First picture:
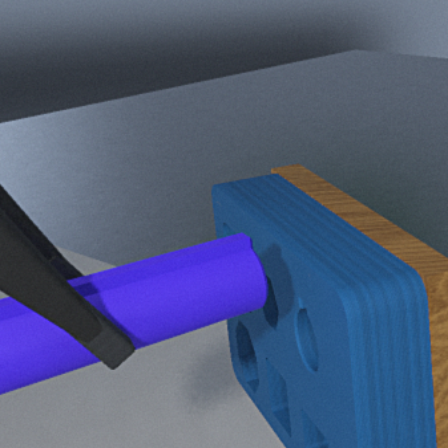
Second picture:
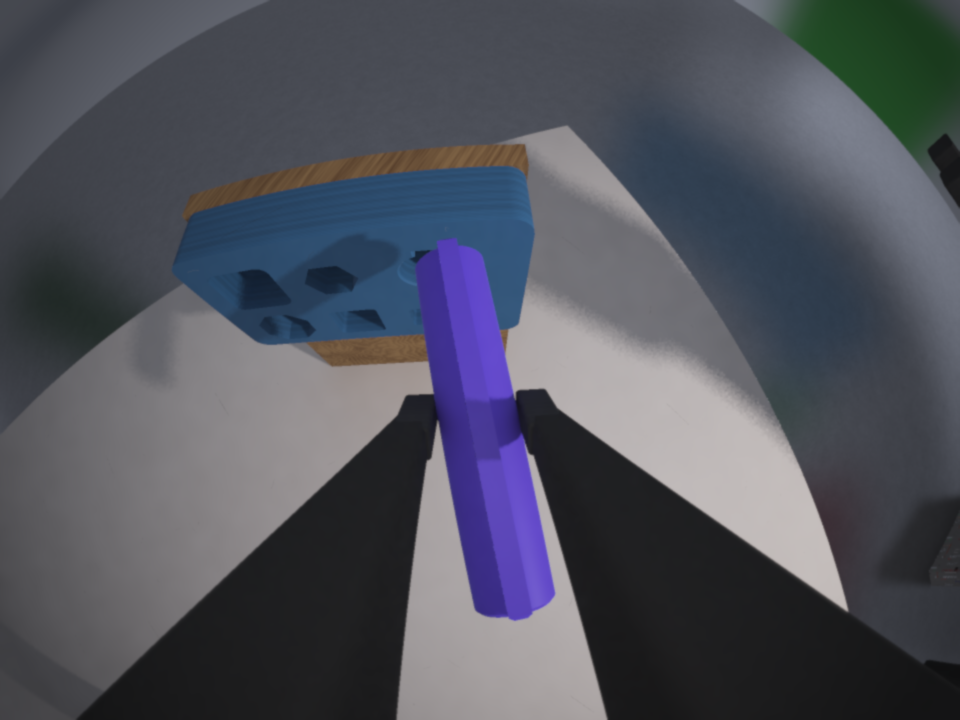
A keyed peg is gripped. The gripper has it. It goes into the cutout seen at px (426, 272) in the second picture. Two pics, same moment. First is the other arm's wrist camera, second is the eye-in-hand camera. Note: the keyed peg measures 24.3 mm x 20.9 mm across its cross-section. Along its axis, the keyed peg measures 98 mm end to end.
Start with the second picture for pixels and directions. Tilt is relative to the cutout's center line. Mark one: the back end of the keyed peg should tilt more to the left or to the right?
left
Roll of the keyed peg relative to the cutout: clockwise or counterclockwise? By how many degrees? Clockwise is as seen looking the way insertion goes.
Clockwise, 1°
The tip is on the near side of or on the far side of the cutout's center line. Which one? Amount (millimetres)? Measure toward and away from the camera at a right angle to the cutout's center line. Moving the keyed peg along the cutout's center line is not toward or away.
Near side, 33.5 mm
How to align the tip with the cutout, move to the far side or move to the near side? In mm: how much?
Far side, 33.5 mm
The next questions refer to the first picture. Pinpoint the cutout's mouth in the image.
(305, 340)
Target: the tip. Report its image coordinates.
(254, 275)
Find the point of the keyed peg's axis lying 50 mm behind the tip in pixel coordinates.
(85, 326)
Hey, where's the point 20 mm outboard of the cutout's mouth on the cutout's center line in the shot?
(247, 356)
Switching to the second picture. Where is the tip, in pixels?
(448, 263)
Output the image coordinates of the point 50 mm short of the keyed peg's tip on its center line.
(479, 425)
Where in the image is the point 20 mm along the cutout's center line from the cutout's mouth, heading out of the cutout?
(425, 317)
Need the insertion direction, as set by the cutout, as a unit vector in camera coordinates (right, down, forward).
[-0.05, -0.95, 0.32]
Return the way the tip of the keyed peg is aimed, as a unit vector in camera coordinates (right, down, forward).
[-0.19, -0.93, 0.30]
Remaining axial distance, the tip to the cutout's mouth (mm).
18.0 mm
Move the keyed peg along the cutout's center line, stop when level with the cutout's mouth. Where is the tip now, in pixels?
(448, 218)
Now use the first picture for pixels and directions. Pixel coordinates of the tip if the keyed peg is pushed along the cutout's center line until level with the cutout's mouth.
(309, 262)
